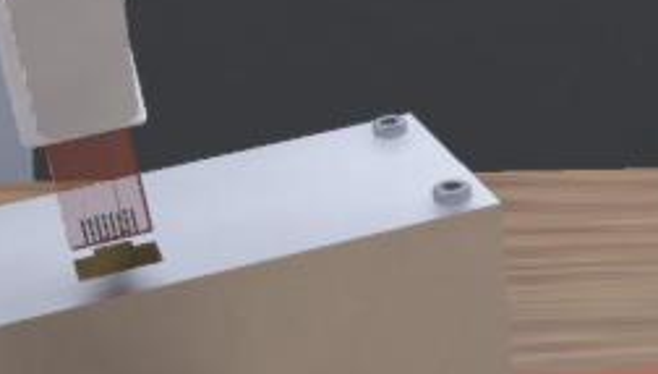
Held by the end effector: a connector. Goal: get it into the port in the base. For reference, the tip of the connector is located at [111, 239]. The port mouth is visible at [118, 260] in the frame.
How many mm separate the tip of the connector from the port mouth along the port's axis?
5.1 mm

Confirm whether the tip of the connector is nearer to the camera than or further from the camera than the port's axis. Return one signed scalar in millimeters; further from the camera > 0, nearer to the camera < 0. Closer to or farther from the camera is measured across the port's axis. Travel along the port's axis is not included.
-3.3

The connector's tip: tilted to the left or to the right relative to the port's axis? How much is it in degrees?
2° right

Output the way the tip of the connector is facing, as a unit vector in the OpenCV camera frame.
[0.21, 0.97, 0.14]

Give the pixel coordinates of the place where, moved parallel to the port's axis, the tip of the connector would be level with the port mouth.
[118, 271]

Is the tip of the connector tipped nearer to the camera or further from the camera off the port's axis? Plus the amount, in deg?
20° nearer

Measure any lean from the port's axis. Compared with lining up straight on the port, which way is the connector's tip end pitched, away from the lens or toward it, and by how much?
Toward the lens, 20°

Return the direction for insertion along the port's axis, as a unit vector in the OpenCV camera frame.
[0.10, 0.88, 0.46]

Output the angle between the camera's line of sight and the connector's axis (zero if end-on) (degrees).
85

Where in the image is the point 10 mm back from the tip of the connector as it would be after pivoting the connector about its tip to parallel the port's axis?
[97, 175]
